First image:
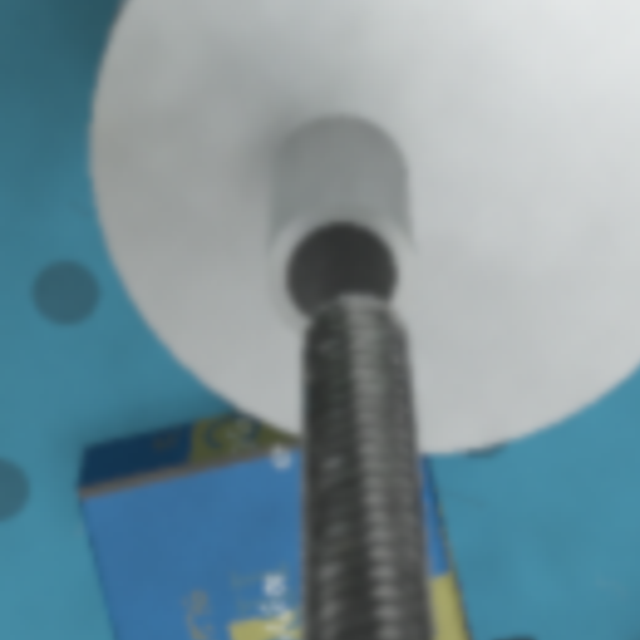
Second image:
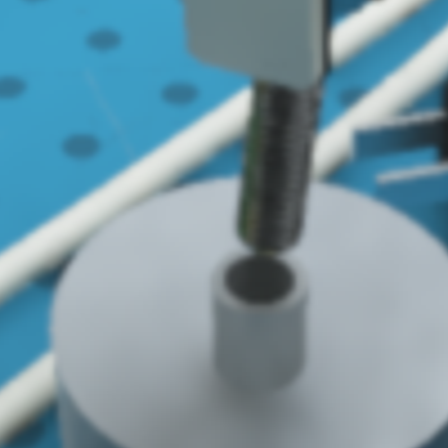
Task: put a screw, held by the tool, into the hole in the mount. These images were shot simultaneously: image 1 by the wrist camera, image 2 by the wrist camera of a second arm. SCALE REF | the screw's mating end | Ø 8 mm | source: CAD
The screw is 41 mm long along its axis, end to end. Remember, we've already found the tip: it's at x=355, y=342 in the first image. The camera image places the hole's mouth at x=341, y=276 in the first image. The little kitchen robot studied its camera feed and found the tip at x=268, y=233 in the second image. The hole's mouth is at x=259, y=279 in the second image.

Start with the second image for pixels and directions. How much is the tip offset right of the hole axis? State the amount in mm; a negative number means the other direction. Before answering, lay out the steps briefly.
Tip at x=268, y=233, hole at x=259, y=279
Gap along the axis ≈ 6.9 mm
Pushed straight in, it lands at x=267, y=276
Its miss has a component of 7.9 px right
Scale that way ≈ 8.47 px/mm
Offset = 7.9 / 8.47 = 0.9 mm
=> +0.9
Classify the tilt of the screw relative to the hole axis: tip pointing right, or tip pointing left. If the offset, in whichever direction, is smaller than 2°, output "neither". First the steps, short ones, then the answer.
Tip at x=268, y=233
20 mm back along its center line: x=285, y=101
If it were straight, that would be at x=269, y=96
The difference has a component of 16.3 px right
At about 9.27 px/mm, that's 16.3 / 9.27 = 1.8 mm
Its back end leans asin(1.8 / 20) = 5° that way, so its tip points left
=> Left
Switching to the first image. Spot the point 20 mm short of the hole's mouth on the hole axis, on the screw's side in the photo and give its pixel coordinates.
x=345, y=465
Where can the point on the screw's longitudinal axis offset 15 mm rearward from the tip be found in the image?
x=363, y=516
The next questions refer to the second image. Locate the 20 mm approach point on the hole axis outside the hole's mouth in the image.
x=260, y=148
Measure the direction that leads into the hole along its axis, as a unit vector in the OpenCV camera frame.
[0.04, 0.81, 0.58]
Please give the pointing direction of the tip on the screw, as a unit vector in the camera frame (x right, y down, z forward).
[-0.04, 0.79, 0.61]
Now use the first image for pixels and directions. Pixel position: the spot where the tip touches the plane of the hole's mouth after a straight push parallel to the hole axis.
x=353, y=283
